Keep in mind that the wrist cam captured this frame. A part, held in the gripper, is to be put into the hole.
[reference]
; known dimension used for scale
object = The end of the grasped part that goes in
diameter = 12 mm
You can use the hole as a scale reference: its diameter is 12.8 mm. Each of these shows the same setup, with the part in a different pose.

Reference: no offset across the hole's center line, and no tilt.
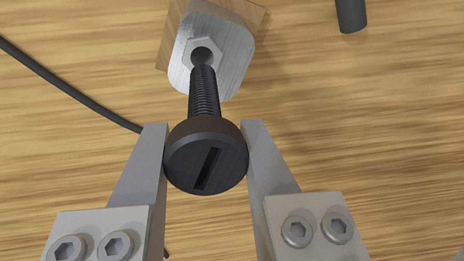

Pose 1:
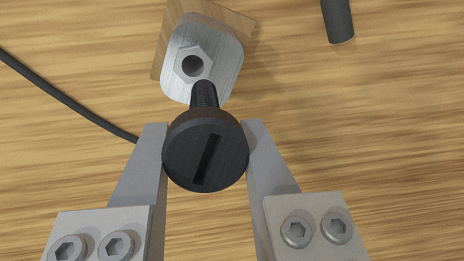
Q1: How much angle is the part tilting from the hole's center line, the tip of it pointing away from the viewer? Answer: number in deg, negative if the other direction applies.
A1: 7

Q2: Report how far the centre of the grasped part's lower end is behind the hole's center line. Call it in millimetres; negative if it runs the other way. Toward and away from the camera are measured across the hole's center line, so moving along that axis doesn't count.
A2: 3.2

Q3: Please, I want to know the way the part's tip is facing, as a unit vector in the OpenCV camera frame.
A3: [-0.12, -0.42, 0.90]

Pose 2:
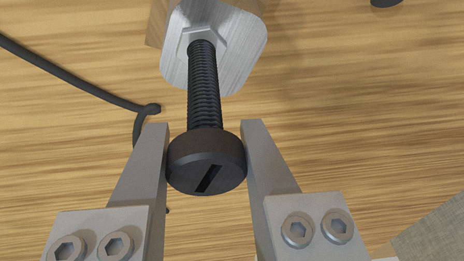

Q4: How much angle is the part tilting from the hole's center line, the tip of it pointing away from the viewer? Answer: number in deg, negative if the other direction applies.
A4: 0

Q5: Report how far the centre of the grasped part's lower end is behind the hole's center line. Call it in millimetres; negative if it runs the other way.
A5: -0.2

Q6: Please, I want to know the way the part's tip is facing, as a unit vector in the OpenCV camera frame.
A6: [-0.11, -0.76, 0.64]

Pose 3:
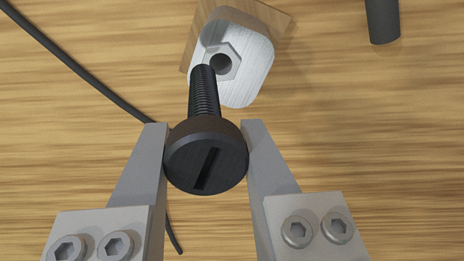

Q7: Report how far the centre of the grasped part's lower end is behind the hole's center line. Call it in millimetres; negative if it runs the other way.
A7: -1.4

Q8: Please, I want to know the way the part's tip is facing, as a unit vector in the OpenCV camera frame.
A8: [-0.12, -0.57, 0.82]

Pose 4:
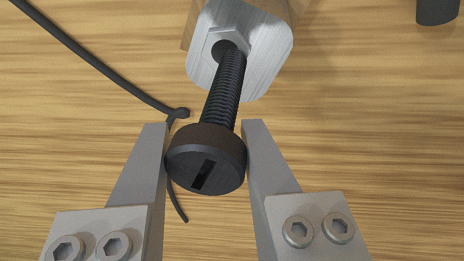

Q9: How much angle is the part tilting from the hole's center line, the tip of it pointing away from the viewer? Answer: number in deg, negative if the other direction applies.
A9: -1

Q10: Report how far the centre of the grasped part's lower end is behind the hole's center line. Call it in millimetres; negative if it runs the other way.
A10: 1.9

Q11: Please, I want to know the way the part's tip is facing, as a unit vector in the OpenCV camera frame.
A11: [0.14, -0.69, 0.71]

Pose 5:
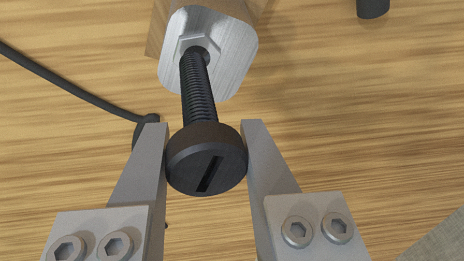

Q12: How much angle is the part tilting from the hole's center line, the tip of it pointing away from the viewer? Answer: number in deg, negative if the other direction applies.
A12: 3

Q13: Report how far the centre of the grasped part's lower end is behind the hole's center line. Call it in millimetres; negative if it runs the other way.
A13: -0.3

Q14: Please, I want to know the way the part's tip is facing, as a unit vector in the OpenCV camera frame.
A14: [-0.19, -0.67, 0.72]

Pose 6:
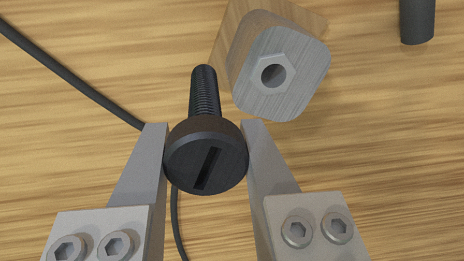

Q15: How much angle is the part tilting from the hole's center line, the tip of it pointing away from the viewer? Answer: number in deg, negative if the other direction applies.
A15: 0

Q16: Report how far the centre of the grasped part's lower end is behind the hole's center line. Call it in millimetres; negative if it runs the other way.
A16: -13.1

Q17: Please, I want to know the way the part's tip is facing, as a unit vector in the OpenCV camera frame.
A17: [-0.11, -0.56, 0.82]
